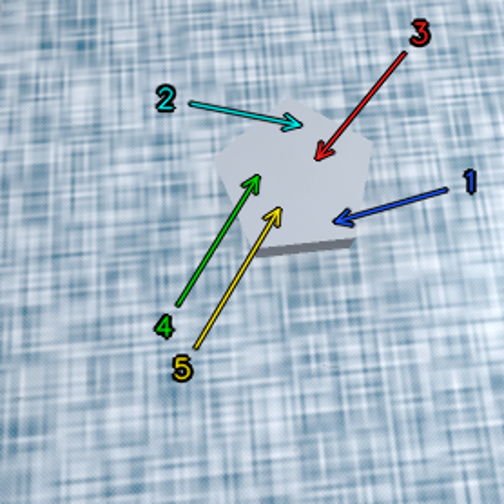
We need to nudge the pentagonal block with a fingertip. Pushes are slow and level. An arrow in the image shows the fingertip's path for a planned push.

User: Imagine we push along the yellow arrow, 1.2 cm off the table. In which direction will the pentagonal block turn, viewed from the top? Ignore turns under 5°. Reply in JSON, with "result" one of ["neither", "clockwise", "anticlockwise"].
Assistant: {"result": "neither"}
